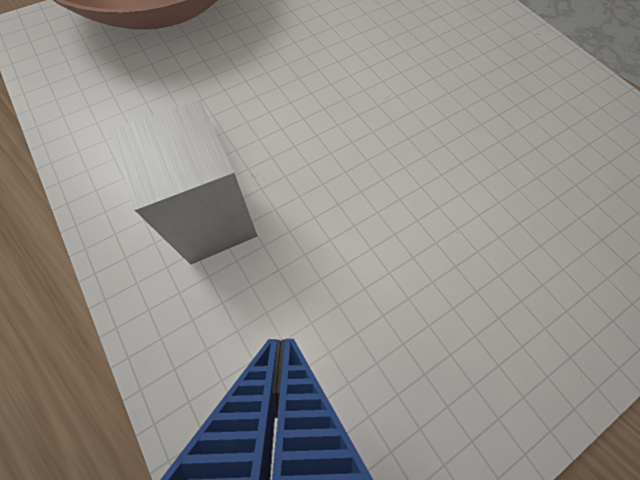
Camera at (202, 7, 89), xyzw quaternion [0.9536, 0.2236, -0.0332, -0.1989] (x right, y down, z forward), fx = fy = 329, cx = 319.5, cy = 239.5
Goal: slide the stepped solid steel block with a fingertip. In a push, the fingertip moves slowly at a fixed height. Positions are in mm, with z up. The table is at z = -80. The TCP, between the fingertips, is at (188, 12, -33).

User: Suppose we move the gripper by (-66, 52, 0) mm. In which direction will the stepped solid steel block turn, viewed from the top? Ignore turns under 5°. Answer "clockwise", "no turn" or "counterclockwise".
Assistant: counterclockwise
